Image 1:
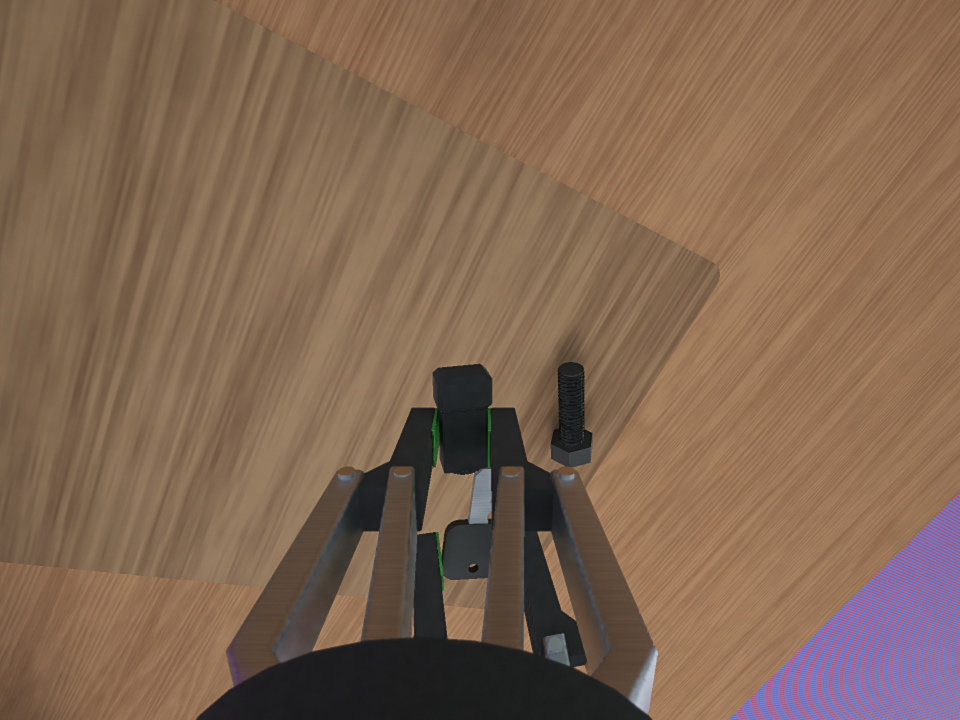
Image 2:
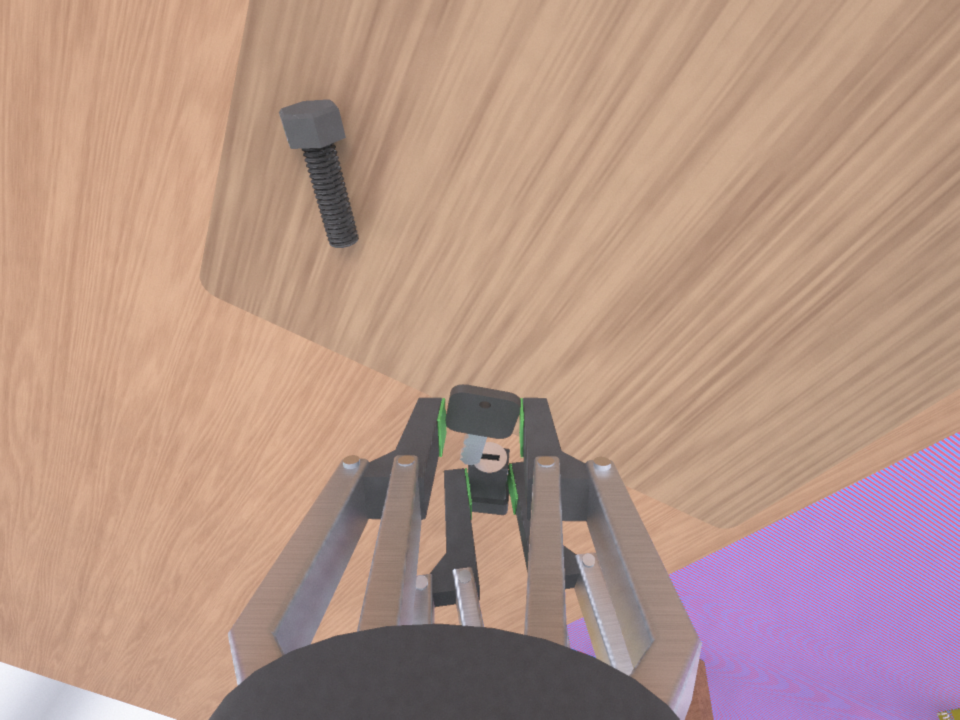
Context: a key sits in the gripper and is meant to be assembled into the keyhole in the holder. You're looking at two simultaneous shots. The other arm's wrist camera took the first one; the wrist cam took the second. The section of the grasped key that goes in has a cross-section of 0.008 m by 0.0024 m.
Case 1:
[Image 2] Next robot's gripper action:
Swing the key's back end 8 deg left and 3 deg to the far side, pivoting on its tip. Move the key 8.1 mm right and 2.7 mm to the far side. Then guide it straight in.
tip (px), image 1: (486,467)
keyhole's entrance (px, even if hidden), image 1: (463,463)
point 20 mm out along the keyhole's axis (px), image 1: (464,510)
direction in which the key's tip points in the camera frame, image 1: [0.13, -0.95, -0.29]
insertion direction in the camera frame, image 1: [0.00, -0.93, -0.36]
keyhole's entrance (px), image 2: (489,456)
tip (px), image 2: (468,462)
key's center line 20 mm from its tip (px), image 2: (476,435)
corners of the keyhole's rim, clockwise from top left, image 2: (479,452), (500,455), (499,461), (478,458)
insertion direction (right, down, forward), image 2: [-0.02, 0.68, 0.73]
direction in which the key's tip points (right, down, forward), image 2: [-0.16, 0.64, 0.75]
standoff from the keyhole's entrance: 0.4 mm
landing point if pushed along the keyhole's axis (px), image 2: (468,462)
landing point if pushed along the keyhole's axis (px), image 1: (486,466)
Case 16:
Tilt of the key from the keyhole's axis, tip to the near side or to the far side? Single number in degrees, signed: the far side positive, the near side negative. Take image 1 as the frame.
+4
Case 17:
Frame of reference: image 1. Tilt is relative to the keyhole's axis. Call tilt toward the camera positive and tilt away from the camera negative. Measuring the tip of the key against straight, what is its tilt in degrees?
-4°
